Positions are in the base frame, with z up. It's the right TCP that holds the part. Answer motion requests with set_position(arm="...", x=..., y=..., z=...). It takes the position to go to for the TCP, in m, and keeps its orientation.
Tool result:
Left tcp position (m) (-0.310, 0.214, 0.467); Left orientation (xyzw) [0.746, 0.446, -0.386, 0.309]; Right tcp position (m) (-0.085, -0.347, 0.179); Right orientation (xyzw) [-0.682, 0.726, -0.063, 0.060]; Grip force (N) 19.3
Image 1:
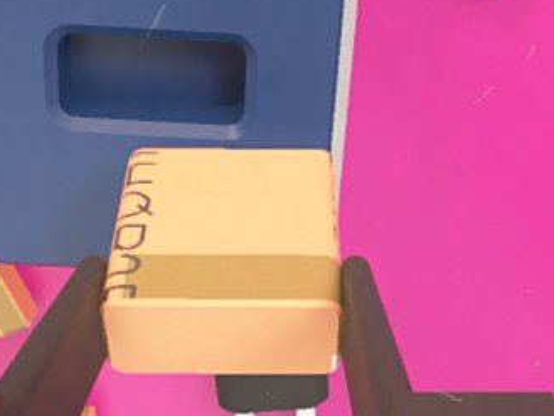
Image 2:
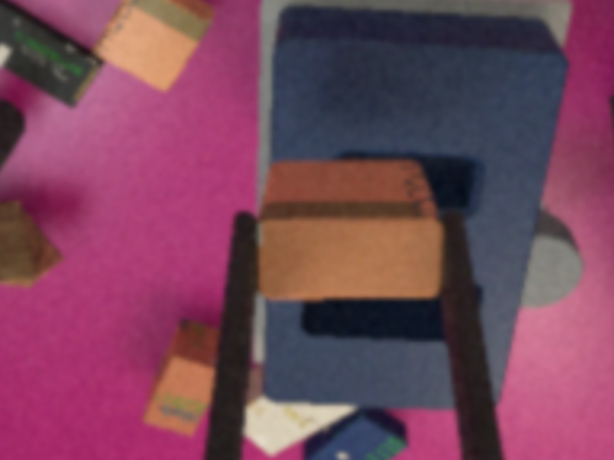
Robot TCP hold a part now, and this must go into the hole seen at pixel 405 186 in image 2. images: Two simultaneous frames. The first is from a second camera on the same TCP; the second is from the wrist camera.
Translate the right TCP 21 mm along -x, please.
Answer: set_position(arm="right", x=-0.106, y=-0.347, z=0.179)
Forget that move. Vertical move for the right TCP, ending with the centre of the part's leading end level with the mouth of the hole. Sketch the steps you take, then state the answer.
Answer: Now at (-0.085, -0.347, 0.179)
Move by (0.000, 0.000, -0.019)
x: -0.085 + 0.000 = -0.085
y: -0.347 + 0.000 = -0.347
z: 0.179 - 0.019 = 0.160
Answer: set_position(arm="right", x=-0.085, y=-0.347, z=0.160)
